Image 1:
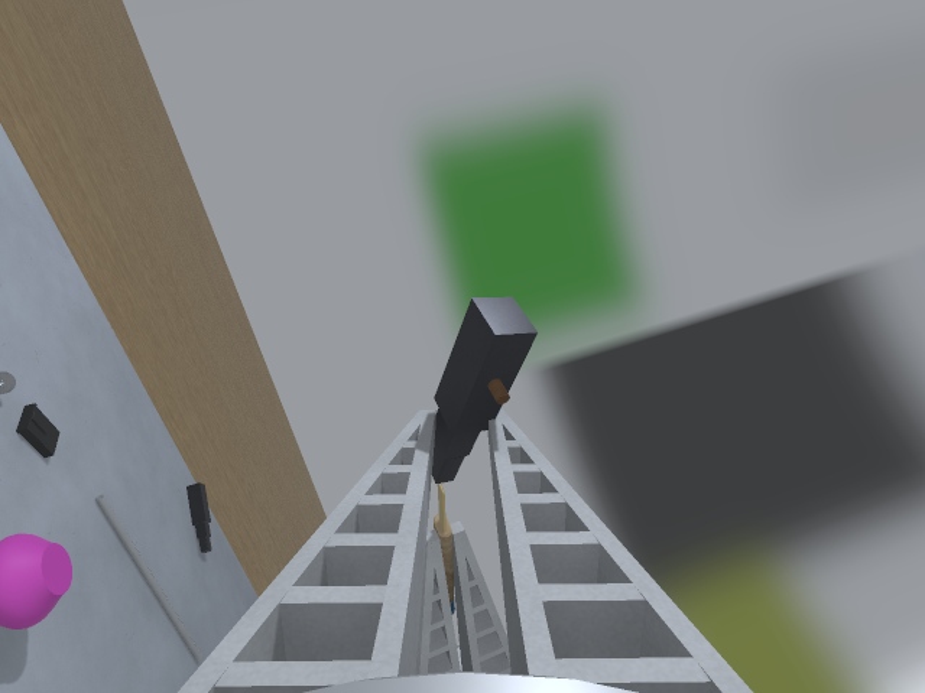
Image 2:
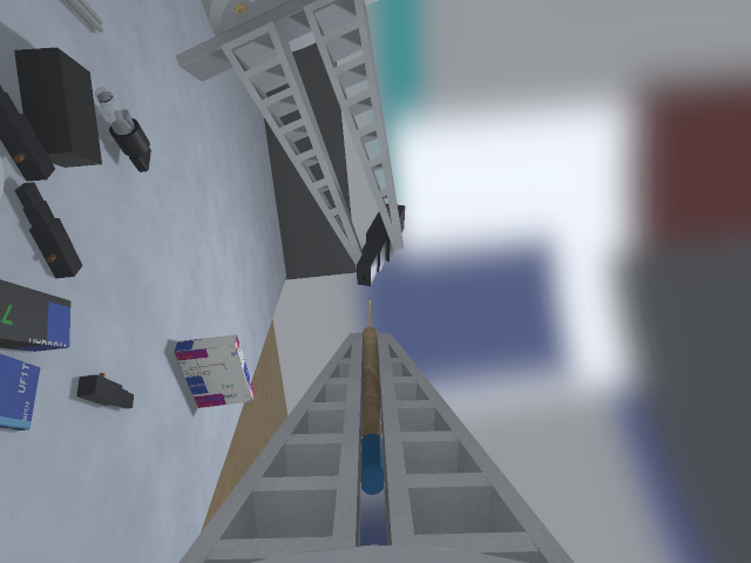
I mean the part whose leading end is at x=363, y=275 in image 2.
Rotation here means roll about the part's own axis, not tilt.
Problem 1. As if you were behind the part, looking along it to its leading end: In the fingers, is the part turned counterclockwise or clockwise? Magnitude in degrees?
counterclockwise, 23°

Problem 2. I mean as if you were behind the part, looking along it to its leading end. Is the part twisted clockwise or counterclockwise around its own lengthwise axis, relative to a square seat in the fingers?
counterclockwise
